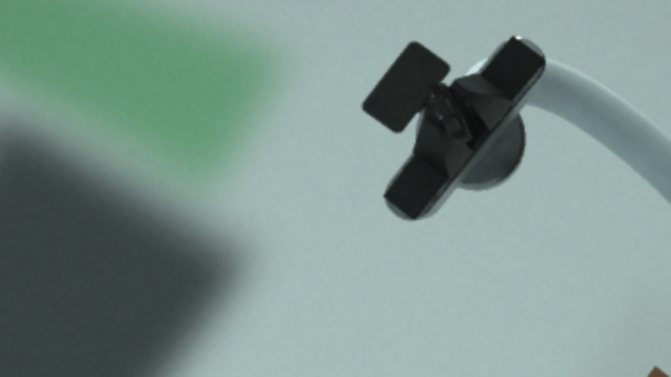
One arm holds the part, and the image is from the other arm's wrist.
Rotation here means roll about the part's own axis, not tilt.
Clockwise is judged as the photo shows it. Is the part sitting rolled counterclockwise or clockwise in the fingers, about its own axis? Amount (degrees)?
Clockwise, 30°
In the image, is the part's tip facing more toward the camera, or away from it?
Toward
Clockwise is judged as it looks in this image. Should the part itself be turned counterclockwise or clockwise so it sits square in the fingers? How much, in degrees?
Counterclockwise, 30°
